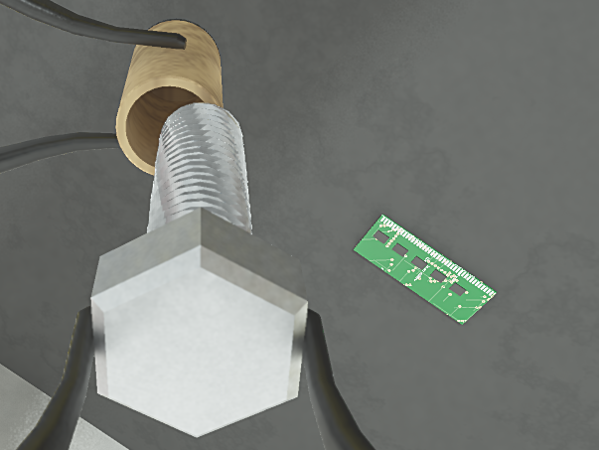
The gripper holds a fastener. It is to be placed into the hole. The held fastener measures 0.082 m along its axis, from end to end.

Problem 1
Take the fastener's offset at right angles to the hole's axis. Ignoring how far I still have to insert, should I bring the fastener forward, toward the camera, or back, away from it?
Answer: I should bring it forward.
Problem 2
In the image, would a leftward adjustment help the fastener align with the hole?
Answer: Yes
